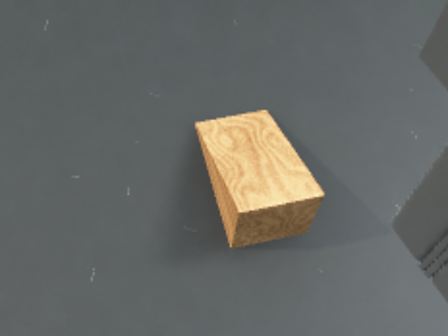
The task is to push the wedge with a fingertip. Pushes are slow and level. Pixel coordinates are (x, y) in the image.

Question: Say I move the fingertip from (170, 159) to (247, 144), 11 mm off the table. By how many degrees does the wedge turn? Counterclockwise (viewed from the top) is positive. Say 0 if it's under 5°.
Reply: -39

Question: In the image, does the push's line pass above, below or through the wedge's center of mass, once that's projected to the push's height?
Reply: Above it

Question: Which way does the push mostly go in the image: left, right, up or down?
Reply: right
